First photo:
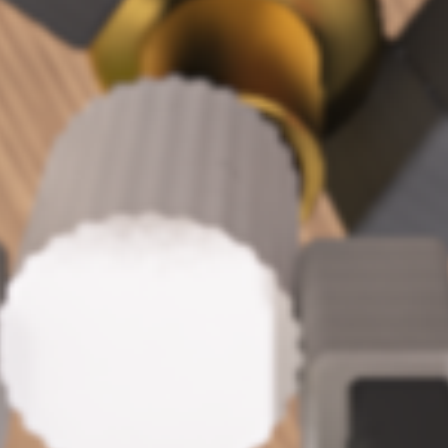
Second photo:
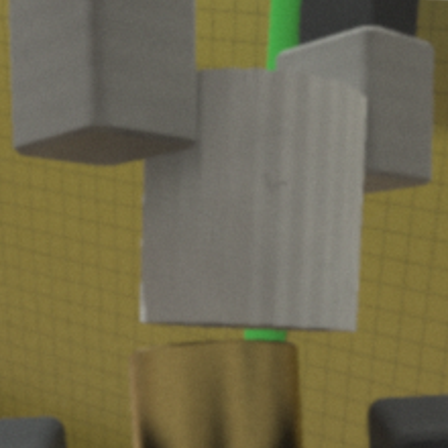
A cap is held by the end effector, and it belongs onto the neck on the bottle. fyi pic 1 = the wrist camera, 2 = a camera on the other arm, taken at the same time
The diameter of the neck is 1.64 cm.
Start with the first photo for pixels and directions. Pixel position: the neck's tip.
(226, 178)

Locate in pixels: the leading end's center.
(170, 195)

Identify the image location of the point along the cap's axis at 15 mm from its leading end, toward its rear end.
(156, 295)

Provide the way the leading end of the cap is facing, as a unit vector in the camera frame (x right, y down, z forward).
[0.04, -0.26, 0.97]

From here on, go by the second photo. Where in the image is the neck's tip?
(213, 349)

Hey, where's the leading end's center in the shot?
(248, 327)

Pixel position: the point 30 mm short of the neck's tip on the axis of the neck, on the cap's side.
(195, 38)

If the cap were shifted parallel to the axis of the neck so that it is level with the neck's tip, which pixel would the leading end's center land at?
(249, 351)

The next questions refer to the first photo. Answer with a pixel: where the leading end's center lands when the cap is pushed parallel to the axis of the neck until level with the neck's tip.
(172, 177)

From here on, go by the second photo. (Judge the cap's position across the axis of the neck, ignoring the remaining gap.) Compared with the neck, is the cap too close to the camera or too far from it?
Too far

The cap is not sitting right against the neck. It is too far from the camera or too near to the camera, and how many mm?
Too far from the camera, by 3.0 mm.

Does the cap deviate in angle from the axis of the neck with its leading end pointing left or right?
Left

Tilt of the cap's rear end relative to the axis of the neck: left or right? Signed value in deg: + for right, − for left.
+5

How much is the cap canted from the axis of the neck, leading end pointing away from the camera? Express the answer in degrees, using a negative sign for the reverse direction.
+6

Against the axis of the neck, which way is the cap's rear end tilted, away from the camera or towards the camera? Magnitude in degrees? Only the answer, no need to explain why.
6° towards
